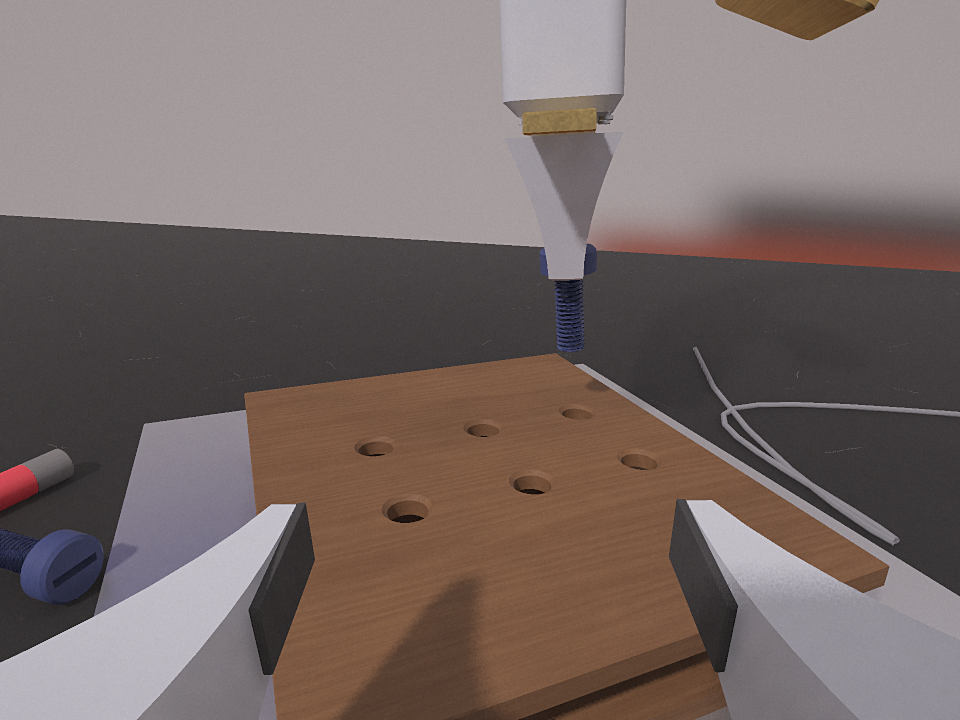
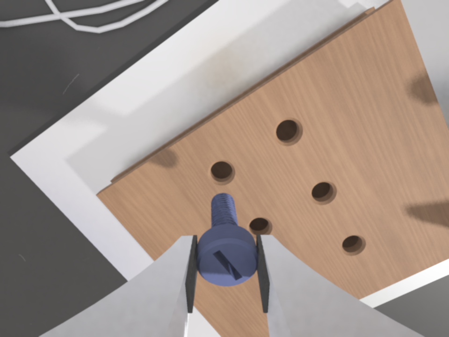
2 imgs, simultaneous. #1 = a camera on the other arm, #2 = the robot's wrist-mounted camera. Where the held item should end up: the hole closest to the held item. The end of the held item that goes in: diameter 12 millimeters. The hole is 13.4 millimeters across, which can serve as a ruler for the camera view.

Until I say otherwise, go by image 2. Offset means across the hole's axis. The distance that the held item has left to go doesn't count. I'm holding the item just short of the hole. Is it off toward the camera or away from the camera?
It's off away from the camera.
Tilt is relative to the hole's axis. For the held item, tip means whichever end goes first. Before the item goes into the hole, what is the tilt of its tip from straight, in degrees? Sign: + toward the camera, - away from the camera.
+5.2°
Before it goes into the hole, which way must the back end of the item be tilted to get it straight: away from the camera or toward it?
The back end must be tilted 5.2° toward the camera.
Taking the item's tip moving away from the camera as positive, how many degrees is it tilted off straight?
-5.2°
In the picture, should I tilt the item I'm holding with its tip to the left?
No
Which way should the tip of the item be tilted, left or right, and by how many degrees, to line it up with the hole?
Right, 2.4 degrees
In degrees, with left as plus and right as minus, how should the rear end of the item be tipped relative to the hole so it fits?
+2.4°
